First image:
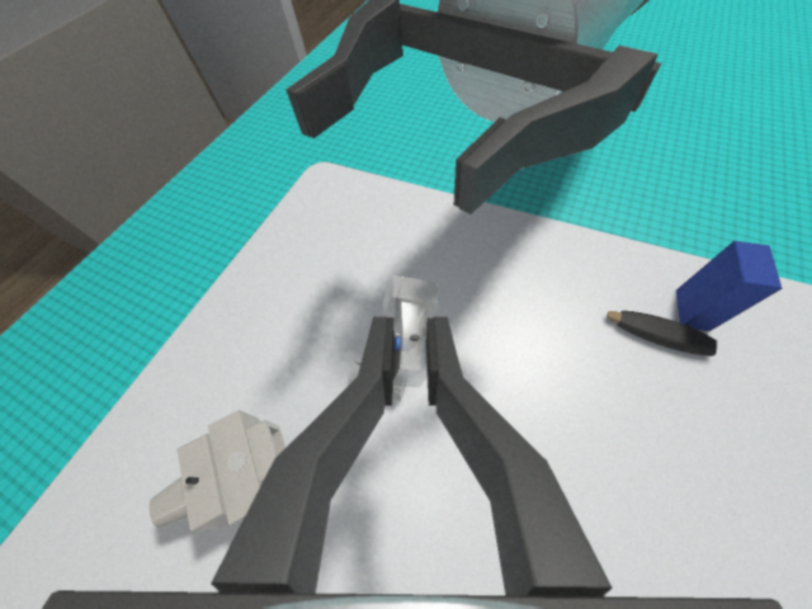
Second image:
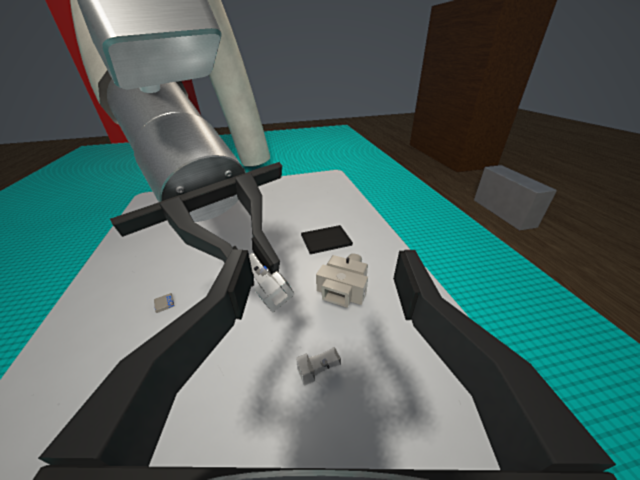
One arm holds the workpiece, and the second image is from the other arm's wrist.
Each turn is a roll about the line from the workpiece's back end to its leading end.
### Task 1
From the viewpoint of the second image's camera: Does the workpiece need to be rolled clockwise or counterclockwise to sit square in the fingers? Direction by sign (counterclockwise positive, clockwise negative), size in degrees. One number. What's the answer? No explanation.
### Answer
-14
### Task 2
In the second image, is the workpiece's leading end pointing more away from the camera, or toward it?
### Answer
Toward
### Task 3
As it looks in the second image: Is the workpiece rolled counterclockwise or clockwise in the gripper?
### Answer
Counterclockwise
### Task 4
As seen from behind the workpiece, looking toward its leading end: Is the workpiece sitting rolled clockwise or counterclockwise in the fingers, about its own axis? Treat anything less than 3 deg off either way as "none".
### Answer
Clockwise
